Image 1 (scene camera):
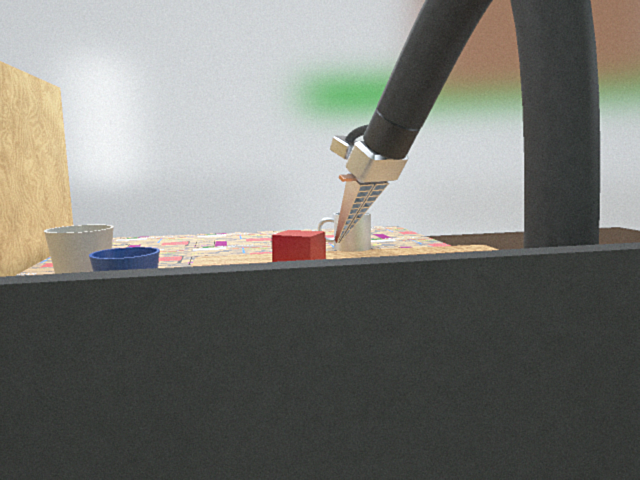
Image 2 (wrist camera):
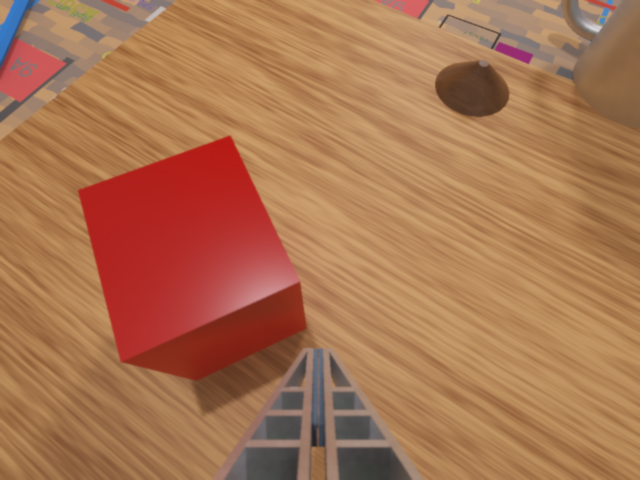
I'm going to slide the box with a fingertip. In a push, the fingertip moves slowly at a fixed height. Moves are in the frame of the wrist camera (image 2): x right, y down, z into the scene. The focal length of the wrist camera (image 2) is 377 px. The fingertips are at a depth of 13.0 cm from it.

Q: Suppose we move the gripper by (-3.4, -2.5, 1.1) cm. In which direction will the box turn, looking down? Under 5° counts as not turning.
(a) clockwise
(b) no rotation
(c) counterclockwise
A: b

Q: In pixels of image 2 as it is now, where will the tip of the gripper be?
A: (228, 281)

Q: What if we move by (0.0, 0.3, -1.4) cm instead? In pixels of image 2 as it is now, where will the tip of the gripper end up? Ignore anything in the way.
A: (318, 379)

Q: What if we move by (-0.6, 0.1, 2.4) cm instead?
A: (303, 340)
